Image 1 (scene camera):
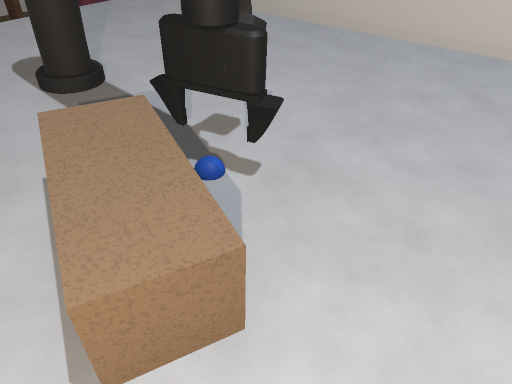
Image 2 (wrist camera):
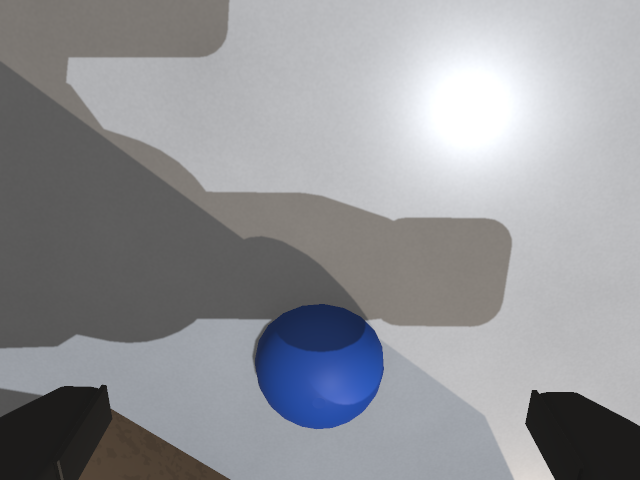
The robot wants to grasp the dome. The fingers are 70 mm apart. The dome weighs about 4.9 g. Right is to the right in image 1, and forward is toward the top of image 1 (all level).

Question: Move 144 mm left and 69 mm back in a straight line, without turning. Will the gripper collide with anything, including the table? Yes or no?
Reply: Yes
